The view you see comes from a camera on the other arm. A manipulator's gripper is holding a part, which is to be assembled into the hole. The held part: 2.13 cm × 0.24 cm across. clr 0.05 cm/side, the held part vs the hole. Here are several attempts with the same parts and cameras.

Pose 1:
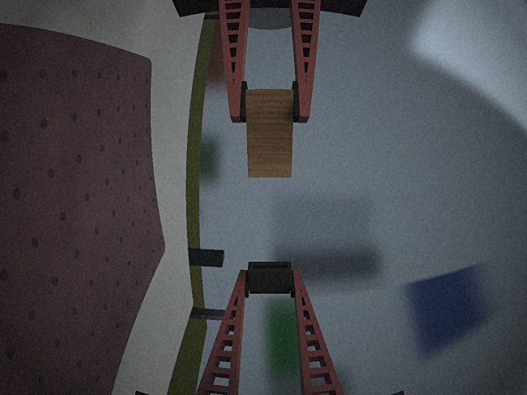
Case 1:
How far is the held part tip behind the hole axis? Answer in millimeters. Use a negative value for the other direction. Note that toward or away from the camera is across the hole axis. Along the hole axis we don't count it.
0.0
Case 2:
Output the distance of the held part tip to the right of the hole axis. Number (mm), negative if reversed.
0.0
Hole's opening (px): (269, 266)
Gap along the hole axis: 59.5 mm

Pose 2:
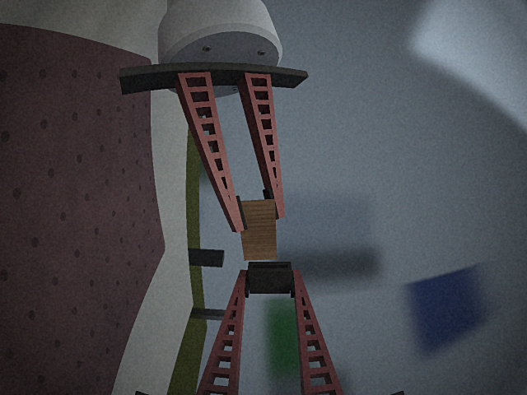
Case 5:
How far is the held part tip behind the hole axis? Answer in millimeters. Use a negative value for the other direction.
6.2
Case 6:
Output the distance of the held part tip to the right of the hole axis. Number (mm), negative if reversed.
-5.8
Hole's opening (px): (269, 266)
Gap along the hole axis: 0.6 mm

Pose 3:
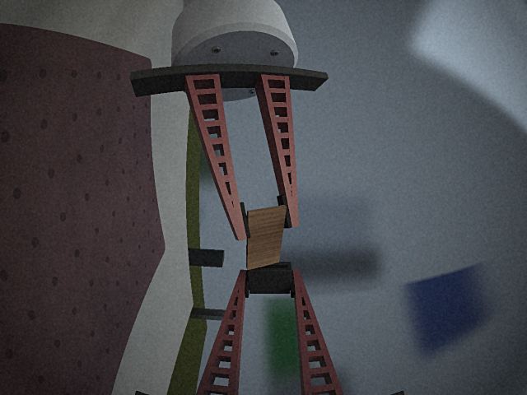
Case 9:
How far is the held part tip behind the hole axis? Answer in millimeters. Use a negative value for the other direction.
0.2
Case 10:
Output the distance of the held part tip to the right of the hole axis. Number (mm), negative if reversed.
-4.3
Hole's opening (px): (269, 266)
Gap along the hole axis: 0.7 mm

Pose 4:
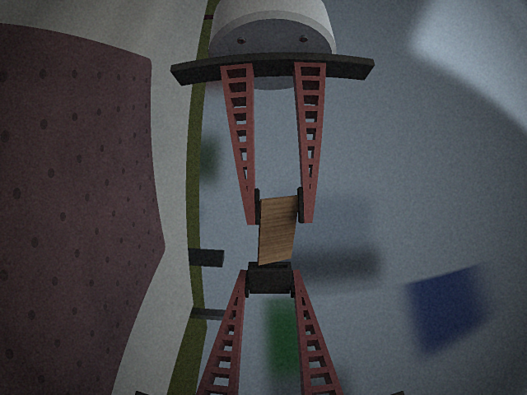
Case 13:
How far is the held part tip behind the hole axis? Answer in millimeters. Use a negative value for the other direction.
-1.9
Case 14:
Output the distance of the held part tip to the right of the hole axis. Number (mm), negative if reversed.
2.9
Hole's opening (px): (269, 266)
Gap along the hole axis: 6.2 mm

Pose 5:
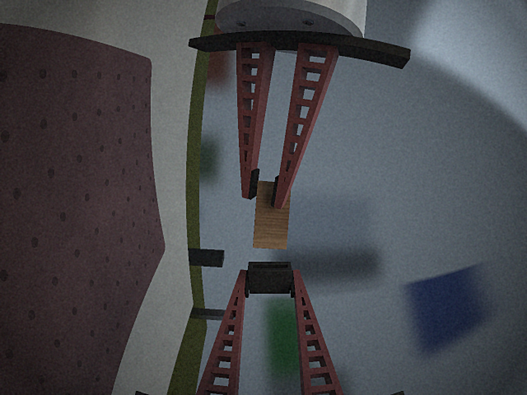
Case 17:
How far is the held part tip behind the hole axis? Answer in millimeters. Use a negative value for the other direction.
6.9
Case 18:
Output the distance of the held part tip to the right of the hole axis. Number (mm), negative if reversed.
-0.1
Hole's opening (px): (269, 266)
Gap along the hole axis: 8.9 mm

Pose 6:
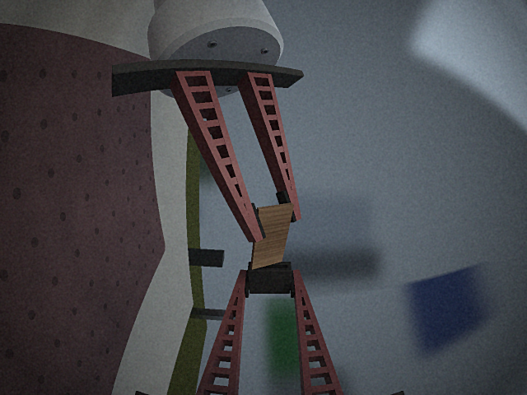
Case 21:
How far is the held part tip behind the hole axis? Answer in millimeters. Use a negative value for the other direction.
0.0
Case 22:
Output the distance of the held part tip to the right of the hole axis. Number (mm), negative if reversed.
-2.0
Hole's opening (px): (269, 266)
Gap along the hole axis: 1.4 mm

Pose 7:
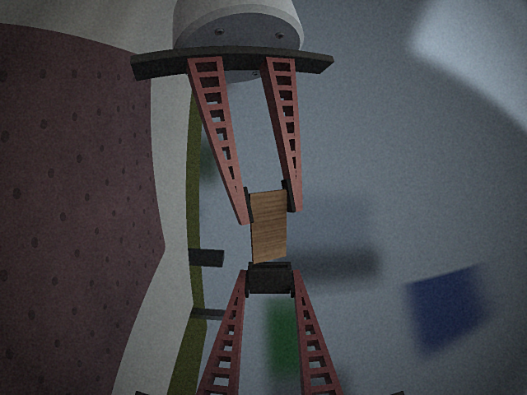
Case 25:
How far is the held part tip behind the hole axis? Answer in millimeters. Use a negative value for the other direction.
-2.0
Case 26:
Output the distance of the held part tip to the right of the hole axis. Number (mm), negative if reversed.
-0.1
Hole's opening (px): (269, 266)
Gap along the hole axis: 7.5 mm

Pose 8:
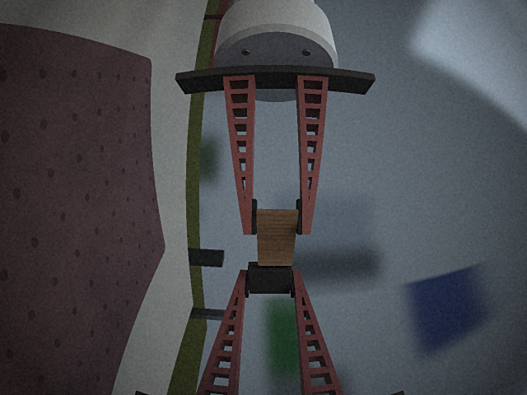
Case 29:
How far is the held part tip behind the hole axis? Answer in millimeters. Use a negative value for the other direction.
0.0
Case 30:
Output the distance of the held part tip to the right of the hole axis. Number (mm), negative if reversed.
3.3
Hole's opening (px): (269, 266)
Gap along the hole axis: 1.3 mm
